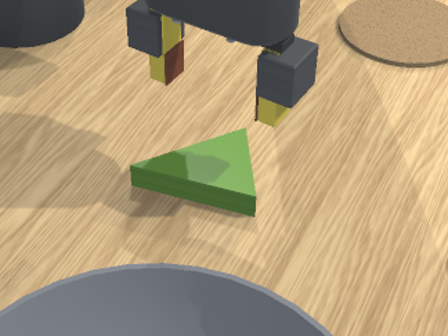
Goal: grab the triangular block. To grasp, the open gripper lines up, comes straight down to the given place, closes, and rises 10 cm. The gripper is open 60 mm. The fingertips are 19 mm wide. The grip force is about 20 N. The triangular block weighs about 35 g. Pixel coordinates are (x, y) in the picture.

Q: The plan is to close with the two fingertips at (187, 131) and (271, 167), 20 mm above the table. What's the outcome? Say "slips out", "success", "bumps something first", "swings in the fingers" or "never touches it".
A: never touches it
